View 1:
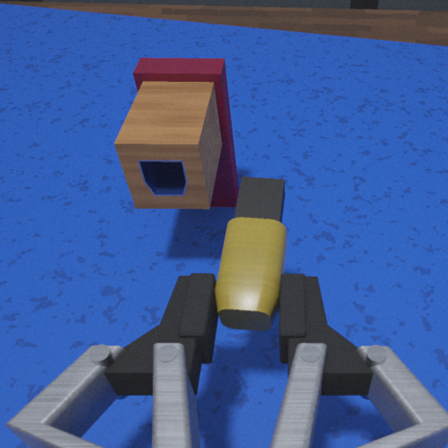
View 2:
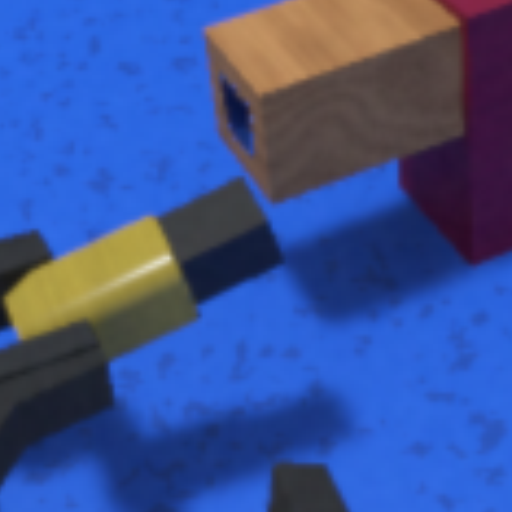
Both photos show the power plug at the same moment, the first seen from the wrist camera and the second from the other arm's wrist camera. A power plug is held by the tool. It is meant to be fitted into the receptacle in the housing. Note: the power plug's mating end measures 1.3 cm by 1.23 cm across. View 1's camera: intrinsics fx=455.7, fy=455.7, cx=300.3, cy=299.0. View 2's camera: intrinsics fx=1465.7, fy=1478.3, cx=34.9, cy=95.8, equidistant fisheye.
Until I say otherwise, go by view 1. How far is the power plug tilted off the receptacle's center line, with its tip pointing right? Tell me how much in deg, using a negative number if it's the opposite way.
1

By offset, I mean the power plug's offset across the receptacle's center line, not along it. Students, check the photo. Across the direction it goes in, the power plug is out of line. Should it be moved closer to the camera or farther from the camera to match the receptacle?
Farther

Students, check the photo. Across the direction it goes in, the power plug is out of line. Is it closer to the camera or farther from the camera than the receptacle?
Closer

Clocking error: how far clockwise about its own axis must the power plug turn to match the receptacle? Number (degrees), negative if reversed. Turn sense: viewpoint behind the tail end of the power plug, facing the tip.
0

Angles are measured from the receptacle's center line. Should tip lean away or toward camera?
away

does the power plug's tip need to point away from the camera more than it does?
yes
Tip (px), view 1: [264, 191]
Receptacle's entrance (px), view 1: [164, 178]
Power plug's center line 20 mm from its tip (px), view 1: [256, 243]
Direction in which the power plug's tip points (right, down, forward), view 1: [0.08, -0.88, 0.47]
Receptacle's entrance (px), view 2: [237, 116]
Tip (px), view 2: [265, 222]
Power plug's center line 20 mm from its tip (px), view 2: [158, 274]
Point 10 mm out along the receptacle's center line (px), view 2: [188, 133]
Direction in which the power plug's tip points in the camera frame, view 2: [0.90, -0.43, -0.03]
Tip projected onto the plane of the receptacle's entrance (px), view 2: [314, 203]
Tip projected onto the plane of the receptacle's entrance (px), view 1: [265, 173]

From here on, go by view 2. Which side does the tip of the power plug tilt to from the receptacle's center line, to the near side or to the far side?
Near side

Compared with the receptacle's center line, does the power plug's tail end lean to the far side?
Yes

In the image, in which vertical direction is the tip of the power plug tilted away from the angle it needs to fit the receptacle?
Up
